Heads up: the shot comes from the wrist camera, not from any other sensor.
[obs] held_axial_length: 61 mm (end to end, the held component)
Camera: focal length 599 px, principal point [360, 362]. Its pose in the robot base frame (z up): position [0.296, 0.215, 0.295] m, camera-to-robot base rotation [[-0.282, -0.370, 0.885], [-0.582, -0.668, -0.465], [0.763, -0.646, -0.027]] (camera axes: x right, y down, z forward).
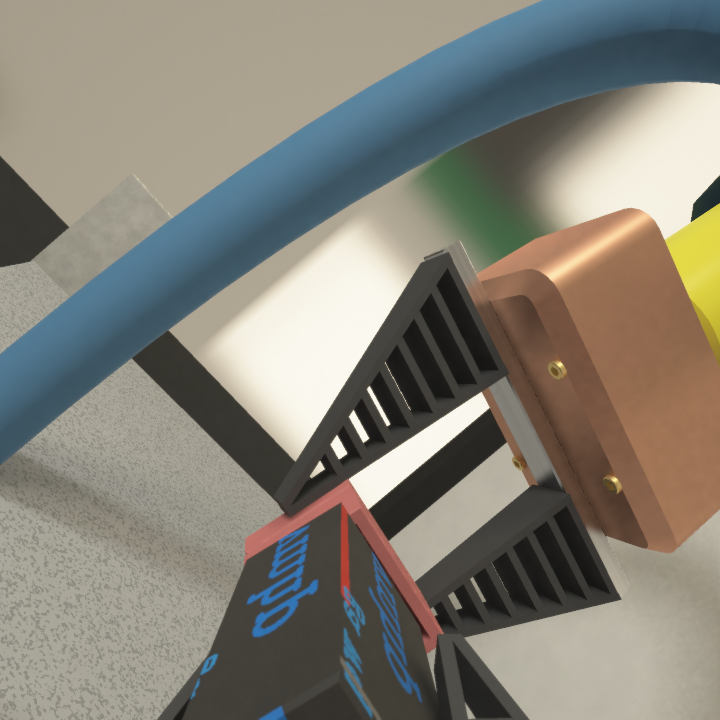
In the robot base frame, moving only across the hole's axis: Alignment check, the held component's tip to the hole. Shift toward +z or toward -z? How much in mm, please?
1.4 mm -z

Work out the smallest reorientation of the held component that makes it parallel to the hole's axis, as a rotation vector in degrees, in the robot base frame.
[2, 4, 7]

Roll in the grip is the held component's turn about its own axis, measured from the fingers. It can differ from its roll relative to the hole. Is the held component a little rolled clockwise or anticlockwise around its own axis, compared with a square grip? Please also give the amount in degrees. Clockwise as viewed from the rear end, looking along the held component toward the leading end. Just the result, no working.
31.5° anticlockwise

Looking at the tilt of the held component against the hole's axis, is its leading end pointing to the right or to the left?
right

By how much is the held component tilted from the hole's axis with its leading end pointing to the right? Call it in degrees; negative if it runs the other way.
7.0

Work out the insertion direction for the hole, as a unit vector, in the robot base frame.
[0.95, -0.29, -0.09]

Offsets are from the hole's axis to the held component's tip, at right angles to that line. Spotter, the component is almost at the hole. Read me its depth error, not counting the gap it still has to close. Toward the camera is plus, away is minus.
+6.9 mm

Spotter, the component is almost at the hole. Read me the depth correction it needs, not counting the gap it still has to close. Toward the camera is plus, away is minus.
-6.9 mm

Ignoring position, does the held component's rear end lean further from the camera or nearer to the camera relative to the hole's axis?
nearer

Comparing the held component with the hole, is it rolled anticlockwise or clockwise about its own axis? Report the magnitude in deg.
0.2° clockwise
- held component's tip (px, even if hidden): [334, 592]
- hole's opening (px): [348, 613]
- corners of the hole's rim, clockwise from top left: [261, 586], [356, 523], [431, 638], [341, 699]
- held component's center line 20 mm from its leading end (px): [332, 643]
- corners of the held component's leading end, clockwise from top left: [251, 559], [340, 505], [415, 624], [327, 677]
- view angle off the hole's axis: 29.8°
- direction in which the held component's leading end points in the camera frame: [-0.03, -0.06, 1.00]
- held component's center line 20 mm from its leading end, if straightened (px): [348, 647]
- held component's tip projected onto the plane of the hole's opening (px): [332, 586]
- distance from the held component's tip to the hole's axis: 7.2 mm
